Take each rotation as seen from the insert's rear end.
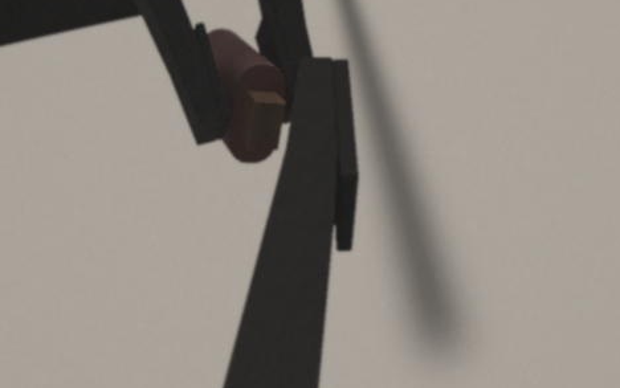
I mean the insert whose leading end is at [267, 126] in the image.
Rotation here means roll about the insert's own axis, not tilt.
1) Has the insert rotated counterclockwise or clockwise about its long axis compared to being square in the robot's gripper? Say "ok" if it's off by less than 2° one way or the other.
Counterclockwise
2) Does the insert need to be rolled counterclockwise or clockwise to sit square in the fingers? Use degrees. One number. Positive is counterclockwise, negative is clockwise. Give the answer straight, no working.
-16.4
